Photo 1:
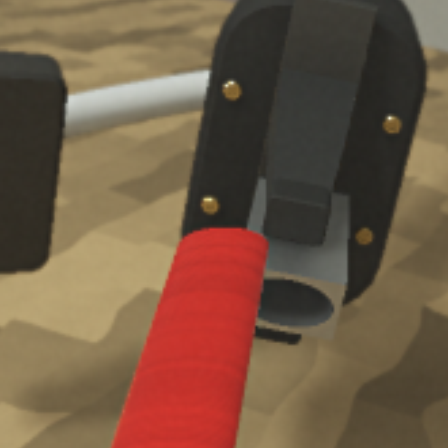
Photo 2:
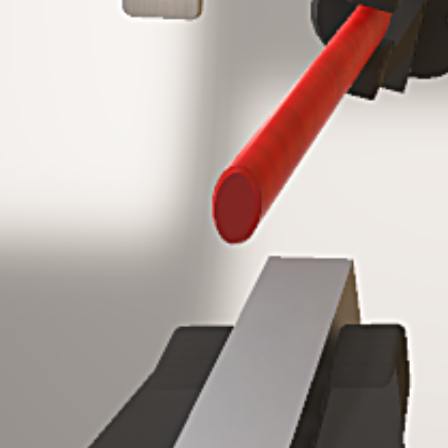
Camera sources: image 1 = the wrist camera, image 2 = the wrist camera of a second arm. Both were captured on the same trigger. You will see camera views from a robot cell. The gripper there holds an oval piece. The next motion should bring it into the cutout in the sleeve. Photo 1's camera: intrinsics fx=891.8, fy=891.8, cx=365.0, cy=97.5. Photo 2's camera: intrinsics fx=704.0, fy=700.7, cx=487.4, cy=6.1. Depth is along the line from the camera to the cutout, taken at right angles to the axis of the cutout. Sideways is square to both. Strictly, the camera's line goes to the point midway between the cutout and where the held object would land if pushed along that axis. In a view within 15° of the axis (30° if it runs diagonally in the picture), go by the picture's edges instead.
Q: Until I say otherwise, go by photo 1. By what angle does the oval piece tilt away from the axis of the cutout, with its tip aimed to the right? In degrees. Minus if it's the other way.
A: -1

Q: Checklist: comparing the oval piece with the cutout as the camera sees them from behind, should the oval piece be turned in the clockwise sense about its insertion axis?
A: Yes

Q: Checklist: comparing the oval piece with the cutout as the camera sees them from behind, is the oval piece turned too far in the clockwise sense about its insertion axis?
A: No

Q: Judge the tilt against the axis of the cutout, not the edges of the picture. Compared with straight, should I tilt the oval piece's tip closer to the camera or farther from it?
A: Farther from the camera.

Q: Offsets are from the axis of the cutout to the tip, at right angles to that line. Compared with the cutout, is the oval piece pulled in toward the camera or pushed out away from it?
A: Pulled in

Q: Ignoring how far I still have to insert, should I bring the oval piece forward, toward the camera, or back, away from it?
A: I should bring it back.
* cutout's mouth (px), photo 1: (285, 302)
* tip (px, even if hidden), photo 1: (223, 244)
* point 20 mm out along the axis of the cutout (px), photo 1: (276, 366)
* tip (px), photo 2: (234, 209)
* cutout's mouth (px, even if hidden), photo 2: (319, 310)
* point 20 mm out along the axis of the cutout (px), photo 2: (349, 226)
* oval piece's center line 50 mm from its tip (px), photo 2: (335, 70)
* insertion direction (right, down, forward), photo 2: [-0.07, 0.39, -0.92]
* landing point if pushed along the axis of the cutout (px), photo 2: (215, 239)
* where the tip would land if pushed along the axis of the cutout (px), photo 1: (229, 225)
